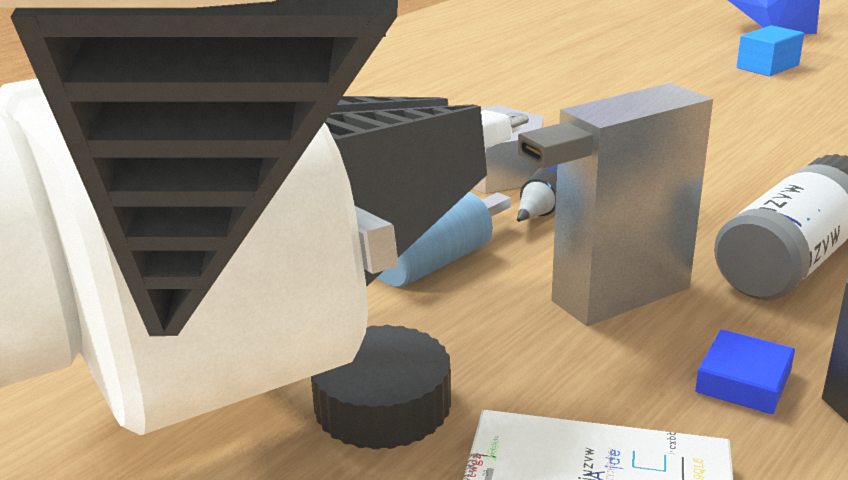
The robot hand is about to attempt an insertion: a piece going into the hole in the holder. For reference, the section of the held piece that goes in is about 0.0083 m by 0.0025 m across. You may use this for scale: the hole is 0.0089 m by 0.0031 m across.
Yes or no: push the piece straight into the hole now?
No. Tilt the piece's back end 5 degrees up in the image, pivoting on its tip. Roll it 10 degrees clockwise, as seen from its back end. Shift the piece 9.5 mm down in the image and 4.8 mm farther from the camera. Then slide it straight in.
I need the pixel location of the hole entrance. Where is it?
(531, 150)
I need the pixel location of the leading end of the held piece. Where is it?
(519, 116)
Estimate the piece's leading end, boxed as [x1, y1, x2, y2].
[510, 111, 529, 122]
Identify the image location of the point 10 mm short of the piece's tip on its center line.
(489, 127)
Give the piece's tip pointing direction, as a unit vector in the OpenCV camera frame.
[0.84, -0.34, 0.43]
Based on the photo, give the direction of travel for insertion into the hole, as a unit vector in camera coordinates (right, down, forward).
[0.86, -0.26, 0.43]
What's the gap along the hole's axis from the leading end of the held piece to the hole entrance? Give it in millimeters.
4.1 mm
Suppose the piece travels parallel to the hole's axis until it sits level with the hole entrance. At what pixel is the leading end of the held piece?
(532, 113)
